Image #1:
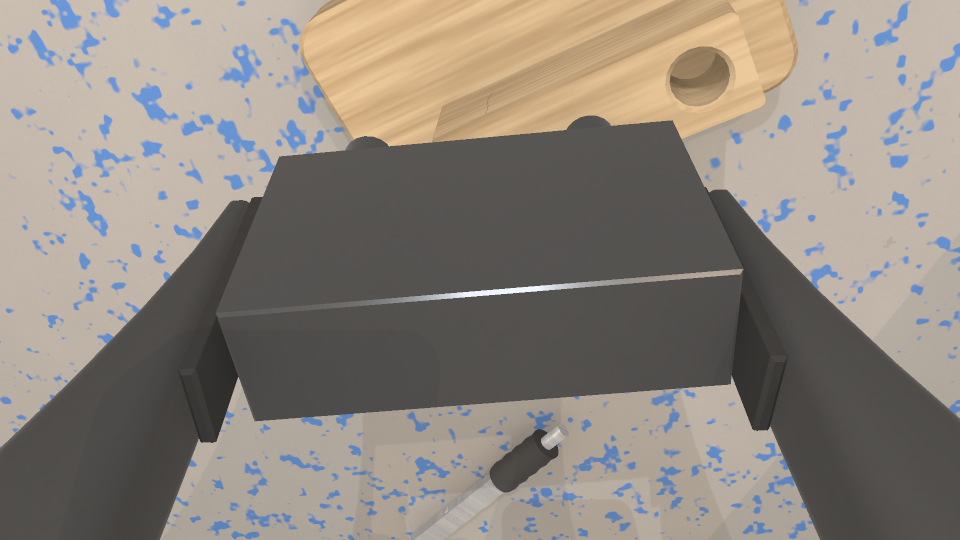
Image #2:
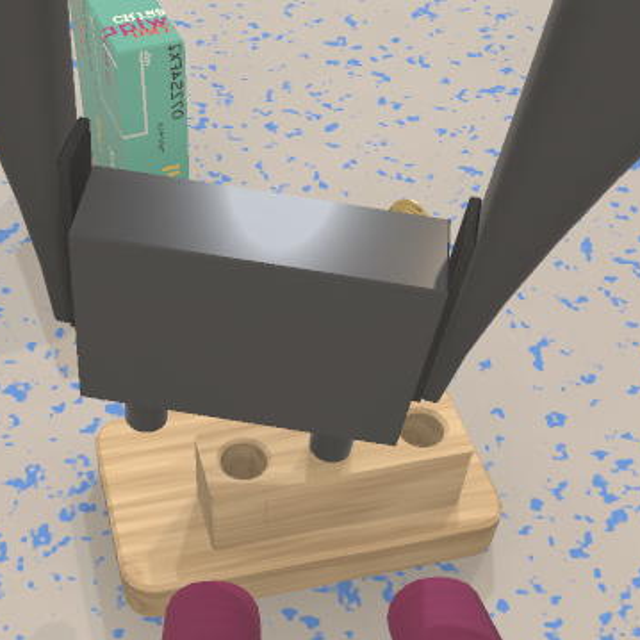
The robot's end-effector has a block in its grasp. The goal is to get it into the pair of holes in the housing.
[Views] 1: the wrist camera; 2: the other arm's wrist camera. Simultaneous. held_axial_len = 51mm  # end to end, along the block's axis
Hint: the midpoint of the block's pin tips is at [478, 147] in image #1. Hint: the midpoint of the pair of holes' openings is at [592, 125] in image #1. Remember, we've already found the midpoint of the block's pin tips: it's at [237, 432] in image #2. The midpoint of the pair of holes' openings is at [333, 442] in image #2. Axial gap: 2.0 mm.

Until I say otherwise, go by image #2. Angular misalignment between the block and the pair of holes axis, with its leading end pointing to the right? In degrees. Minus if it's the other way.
-4.3
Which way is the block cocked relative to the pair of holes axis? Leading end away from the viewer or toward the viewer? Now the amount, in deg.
away, 2.9°
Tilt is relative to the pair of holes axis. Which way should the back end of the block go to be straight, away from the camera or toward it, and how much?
Away from the camera, 2.9 degrees.
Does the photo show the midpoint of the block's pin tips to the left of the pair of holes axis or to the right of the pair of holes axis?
left
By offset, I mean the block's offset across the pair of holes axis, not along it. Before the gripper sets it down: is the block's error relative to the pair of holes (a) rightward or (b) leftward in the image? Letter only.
b
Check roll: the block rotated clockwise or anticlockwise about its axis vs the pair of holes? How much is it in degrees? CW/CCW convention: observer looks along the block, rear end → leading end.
clockwise, 21.2°
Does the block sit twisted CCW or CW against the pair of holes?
It sits twisted 21.2° CW.
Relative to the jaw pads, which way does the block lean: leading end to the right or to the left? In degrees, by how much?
0.0°
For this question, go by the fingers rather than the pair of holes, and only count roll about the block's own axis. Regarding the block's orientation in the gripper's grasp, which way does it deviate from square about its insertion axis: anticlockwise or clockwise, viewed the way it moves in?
Anticlockwise
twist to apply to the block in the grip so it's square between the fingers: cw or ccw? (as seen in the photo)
cw
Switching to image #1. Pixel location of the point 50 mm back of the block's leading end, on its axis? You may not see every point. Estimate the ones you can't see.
[482, 344]
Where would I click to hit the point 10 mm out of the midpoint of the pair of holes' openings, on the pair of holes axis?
[595, 151]
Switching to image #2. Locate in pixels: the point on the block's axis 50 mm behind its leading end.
[263, 233]
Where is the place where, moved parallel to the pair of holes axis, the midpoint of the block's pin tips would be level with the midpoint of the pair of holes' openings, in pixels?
[237, 439]
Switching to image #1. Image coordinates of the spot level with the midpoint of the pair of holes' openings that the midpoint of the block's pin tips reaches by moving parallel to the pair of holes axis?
[479, 142]
